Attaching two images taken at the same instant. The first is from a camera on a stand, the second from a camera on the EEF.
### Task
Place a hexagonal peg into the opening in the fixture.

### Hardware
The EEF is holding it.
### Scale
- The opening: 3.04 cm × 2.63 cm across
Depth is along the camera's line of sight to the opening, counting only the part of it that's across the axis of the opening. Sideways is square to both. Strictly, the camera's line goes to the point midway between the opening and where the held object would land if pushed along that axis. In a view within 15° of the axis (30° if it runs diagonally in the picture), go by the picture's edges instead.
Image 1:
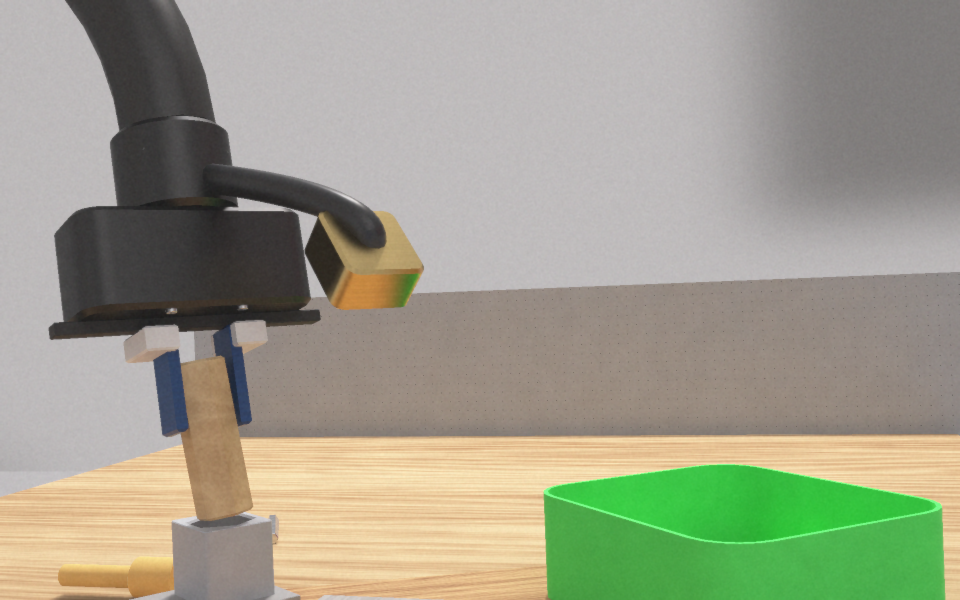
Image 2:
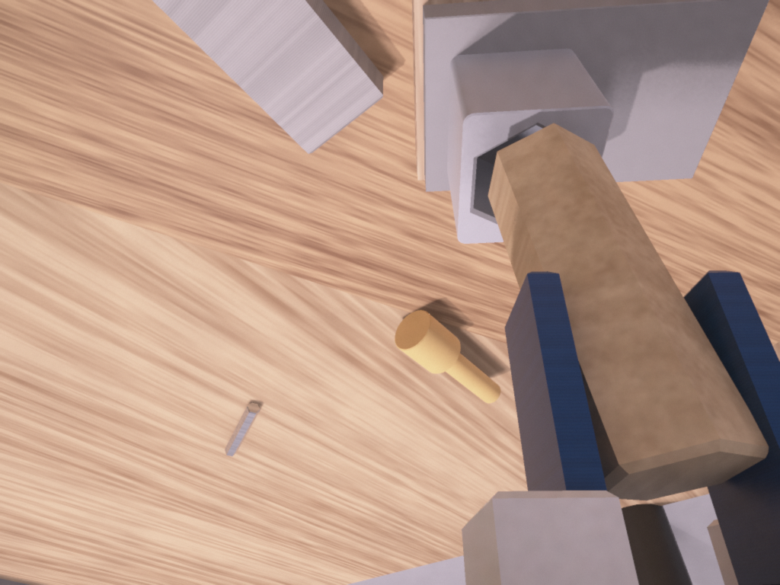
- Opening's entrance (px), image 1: [221, 520]
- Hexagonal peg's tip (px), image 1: [225, 514]
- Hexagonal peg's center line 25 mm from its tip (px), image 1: [215, 462]
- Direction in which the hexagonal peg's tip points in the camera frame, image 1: [0.20, 0.98, -0.02]
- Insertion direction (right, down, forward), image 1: [0.04, 1.00, 0.01]
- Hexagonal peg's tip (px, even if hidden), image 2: [537, 168]
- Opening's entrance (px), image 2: [528, 183]
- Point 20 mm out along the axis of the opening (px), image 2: [545, 233]
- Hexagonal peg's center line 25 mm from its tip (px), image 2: [572, 245]
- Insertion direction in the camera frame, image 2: [0.00, -0.71, 0.70]
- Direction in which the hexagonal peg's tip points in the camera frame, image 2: [-0.11, -0.79, 0.60]
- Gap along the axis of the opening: 3 mm
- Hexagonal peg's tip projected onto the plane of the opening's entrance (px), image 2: [534, 160]
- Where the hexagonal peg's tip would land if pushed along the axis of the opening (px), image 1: [226, 522]

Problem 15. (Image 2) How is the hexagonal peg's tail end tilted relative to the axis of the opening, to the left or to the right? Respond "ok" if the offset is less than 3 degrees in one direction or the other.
ok

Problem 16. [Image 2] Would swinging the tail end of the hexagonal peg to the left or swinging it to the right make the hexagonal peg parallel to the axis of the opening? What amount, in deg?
2 degrees left

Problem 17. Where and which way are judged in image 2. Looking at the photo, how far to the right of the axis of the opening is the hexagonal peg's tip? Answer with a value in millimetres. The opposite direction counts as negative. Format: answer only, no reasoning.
3

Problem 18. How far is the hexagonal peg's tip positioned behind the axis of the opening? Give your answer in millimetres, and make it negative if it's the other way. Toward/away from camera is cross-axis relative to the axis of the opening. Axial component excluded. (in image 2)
-6

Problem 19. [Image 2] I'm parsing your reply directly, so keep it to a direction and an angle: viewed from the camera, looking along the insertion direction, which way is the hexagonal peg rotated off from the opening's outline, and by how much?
clockwise 3°

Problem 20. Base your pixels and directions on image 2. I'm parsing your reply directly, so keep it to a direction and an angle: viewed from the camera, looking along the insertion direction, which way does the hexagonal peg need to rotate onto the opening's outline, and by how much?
counterclockwise 3°

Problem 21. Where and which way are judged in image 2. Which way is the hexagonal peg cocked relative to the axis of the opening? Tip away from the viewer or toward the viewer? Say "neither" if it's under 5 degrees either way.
Toward

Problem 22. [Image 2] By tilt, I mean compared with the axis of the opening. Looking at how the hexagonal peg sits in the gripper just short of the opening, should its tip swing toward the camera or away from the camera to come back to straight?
Its tip should swing 9° away from the camera.

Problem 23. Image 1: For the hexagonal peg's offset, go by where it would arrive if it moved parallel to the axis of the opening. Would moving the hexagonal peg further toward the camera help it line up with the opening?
No

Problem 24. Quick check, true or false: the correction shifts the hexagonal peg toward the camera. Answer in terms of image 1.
False

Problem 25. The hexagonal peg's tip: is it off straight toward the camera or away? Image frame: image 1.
Toward, by 4°.

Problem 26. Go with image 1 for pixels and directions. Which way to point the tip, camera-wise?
Away from the camera.
